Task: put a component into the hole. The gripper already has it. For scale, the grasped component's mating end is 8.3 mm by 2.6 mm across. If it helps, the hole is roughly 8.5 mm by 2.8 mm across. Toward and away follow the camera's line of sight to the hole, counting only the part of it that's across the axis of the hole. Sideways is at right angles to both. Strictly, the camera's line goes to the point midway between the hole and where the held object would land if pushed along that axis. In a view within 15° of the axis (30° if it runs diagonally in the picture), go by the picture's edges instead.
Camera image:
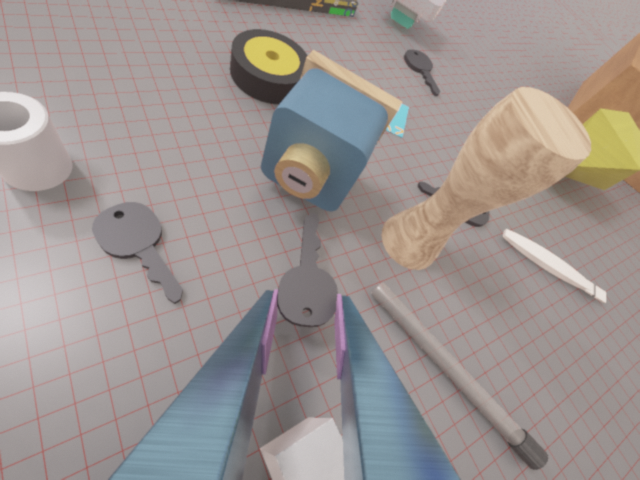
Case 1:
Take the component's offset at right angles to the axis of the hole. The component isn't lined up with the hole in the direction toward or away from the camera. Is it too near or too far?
Too far

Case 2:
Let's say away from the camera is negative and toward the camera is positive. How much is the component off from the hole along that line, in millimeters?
-11.5 mm

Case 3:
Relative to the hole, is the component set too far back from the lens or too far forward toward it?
Too far back from the lens, 11.5 mm.

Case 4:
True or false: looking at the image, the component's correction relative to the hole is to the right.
False

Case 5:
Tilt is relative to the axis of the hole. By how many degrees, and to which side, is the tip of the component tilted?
21° to the left

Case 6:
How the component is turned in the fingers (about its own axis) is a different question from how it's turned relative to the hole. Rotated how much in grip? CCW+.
-9°
